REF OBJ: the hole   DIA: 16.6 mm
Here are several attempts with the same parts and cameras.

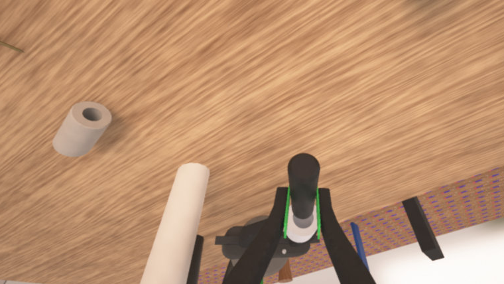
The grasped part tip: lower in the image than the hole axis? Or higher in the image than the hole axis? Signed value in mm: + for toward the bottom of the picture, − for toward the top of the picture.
-1.2
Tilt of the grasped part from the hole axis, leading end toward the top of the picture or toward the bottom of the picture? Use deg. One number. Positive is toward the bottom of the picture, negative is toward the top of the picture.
0
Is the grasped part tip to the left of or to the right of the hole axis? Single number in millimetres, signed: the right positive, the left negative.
-2.5
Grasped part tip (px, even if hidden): (302, 208)
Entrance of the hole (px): (303, 217)
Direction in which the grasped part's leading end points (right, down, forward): [-0.01, 0.56, 0.83]
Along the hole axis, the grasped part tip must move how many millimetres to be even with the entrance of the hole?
Unclear when looking along the axis: about 6 to 29 mm. A side view would settle it.

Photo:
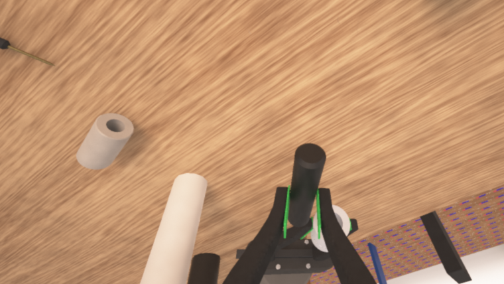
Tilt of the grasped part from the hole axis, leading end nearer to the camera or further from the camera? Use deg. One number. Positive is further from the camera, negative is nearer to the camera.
-6
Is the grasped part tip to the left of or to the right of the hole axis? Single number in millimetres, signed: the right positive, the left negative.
-24.4
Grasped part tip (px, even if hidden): (298, 216)
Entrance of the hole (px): (331, 222)
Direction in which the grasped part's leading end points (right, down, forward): [-0.10, 0.69, 0.71]
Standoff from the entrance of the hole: 11.8 mm

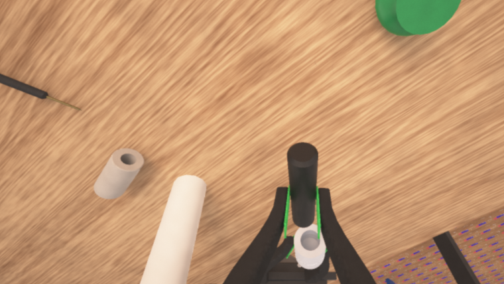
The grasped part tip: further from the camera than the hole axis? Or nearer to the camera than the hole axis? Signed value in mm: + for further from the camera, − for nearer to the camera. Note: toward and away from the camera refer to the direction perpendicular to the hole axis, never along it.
-1.3
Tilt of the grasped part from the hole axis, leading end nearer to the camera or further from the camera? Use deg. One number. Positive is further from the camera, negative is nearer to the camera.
0
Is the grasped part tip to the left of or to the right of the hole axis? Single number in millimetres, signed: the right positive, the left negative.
-5.4
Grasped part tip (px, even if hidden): (303, 217)
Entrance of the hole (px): (310, 240)
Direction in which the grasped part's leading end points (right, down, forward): [0.00, 0.71, 0.71]
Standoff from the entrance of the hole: 46.4 mm

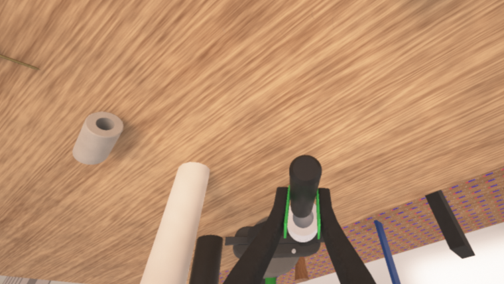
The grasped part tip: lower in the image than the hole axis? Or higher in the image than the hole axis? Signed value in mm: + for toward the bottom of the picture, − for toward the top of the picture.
-2.1
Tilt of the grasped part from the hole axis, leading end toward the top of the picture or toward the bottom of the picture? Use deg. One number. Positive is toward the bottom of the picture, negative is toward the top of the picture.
-2
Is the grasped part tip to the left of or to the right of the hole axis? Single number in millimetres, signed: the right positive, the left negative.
-1.4
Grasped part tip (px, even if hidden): (301, 207)
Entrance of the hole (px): (303, 216)
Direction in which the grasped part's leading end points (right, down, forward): [-0.04, 0.54, 0.84]
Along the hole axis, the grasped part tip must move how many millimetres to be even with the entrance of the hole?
Unclear when looking along the axis: about 5 to 28 mm. A side view would settle it.

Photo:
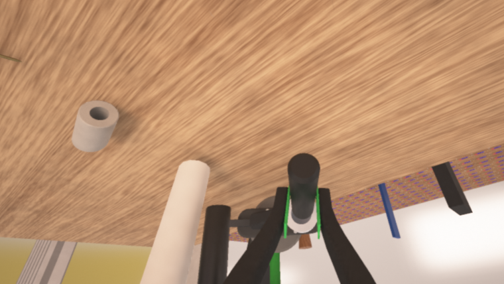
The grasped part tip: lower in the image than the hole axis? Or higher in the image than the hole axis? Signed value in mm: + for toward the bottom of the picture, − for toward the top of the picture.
-1.5
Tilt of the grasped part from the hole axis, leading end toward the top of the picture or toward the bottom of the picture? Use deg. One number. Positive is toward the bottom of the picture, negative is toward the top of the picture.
9
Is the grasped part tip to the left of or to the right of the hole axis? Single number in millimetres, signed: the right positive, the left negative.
1.4
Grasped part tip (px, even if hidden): (302, 208)
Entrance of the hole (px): (301, 213)
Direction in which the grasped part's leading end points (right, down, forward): [-0.01, 0.56, 0.83]
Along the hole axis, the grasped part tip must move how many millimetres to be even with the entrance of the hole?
Unclear when looking along the axis: about 4 to 26 mm. A side view would settle it.

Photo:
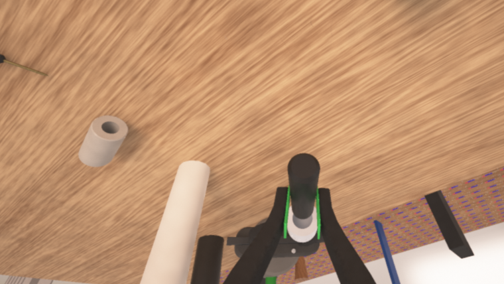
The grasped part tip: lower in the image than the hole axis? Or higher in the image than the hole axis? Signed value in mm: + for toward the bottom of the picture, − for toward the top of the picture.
0.0
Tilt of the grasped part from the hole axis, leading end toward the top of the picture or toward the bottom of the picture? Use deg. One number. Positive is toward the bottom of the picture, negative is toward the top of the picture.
0
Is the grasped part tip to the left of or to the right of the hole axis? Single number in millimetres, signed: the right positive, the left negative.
0.0
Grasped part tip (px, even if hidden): (302, 208)
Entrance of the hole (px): (302, 218)
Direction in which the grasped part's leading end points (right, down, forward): [-0.01, 0.56, 0.83]
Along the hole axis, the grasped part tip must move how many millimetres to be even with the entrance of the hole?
Unclear when looking along the axis: about 14 to 37 mm. A side view would settle it.

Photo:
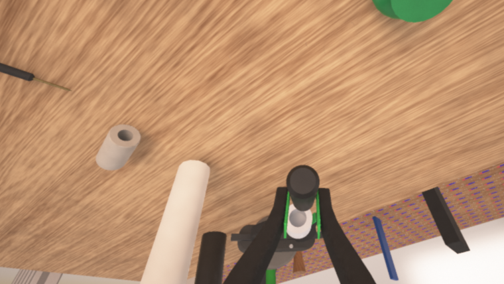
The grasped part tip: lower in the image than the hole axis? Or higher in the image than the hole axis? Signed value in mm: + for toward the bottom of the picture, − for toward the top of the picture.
0.9
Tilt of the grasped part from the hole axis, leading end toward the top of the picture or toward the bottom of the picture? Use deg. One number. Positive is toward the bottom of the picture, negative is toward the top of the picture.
-9
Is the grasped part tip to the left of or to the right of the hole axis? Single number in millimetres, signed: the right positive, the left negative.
4.6
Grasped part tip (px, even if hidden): (303, 200)
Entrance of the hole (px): (297, 217)
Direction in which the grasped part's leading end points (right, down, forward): [0.00, 0.42, 0.91]
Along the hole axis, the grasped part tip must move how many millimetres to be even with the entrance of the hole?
Unclear when looking along the axis: about 44 to 71 mm. A side view would settle it.

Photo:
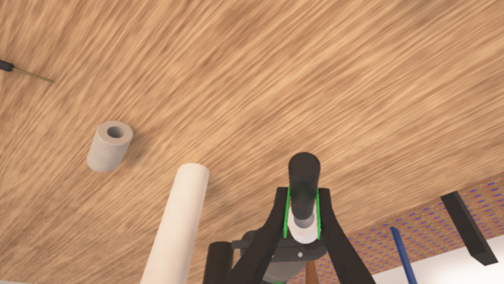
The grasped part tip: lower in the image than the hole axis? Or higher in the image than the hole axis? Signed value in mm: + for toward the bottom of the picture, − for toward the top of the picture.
-0.1
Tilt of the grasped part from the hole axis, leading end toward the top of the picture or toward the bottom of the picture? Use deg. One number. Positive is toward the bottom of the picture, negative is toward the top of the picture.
-1
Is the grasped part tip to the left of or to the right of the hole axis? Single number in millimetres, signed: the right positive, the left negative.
-0.2
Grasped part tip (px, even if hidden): (302, 209)
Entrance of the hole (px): (303, 217)
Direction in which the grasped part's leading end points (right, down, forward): [-0.02, 0.58, 0.82]
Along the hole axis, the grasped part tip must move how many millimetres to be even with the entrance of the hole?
Unclear when looking along the axis: about 6 to 29 mm. A side view would settle it.
